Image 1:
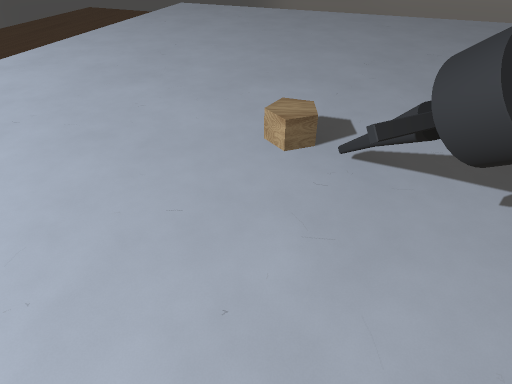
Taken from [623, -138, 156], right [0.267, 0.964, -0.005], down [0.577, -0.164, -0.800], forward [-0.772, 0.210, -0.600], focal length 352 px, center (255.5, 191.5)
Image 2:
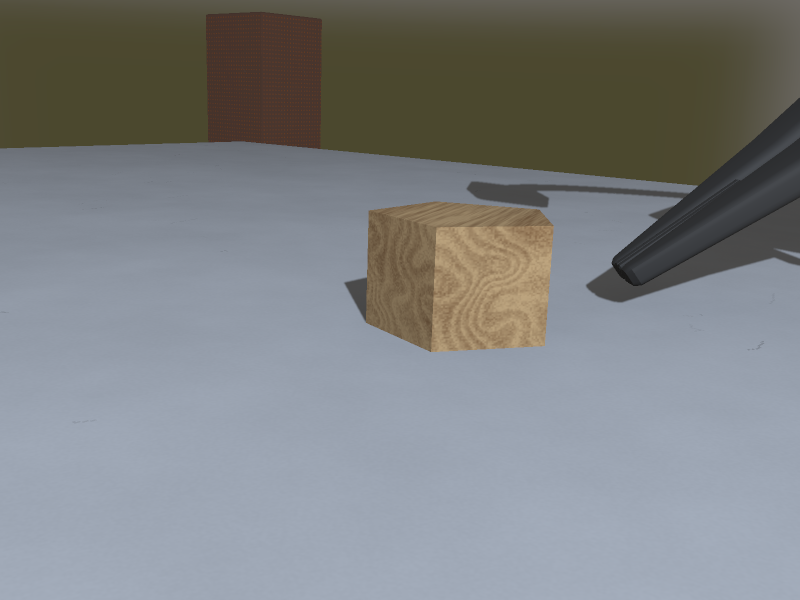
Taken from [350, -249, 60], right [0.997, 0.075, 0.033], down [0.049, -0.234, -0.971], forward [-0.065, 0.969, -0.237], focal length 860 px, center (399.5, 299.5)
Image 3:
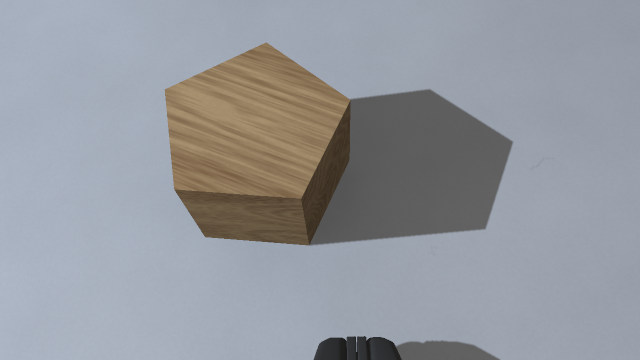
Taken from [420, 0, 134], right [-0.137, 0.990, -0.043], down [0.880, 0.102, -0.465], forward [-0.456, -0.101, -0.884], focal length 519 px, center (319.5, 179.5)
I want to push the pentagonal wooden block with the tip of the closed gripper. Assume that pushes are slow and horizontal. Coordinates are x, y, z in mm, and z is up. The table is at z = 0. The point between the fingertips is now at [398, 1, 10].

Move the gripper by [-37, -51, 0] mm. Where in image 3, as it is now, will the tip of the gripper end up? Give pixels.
[184, 184]

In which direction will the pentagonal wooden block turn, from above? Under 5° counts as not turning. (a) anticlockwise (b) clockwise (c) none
b
